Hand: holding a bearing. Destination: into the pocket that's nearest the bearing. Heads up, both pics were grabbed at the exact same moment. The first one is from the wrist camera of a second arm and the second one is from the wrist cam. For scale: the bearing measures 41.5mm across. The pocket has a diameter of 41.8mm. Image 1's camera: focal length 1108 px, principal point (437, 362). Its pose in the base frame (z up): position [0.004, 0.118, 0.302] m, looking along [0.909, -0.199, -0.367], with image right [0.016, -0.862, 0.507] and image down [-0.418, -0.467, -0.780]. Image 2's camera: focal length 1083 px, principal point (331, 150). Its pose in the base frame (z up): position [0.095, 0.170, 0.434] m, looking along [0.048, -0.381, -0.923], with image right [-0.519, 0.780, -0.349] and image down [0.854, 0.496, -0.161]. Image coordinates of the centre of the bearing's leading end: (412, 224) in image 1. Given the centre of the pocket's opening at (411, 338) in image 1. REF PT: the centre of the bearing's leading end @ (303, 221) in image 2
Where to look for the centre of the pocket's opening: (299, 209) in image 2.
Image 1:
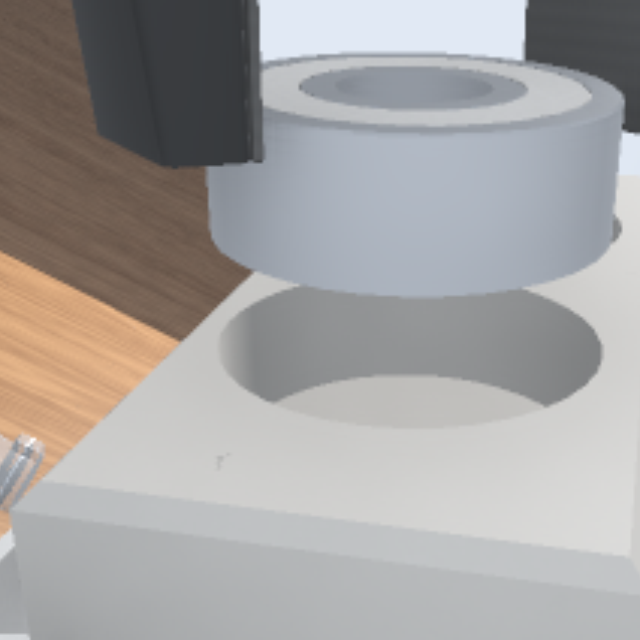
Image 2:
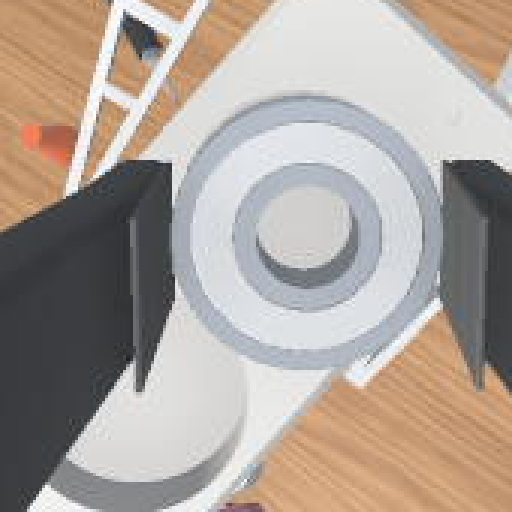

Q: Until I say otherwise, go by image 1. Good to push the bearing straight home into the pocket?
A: Yes. It's lined up and straight, so slide it straight in.
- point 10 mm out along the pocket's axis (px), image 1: (412, 252)
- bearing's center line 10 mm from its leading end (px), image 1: (413, 129)
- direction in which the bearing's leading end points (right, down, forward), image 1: [-0.02, 0.91, 0.42]
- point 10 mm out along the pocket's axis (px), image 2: (302, 218)
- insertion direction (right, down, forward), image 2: [-0.07, -0.10, 0.99]
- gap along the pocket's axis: 13 mm
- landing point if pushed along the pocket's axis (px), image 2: (299, 209)
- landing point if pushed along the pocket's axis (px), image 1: (410, 338)
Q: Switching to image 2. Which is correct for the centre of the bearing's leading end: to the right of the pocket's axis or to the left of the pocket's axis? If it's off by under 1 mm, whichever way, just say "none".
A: none
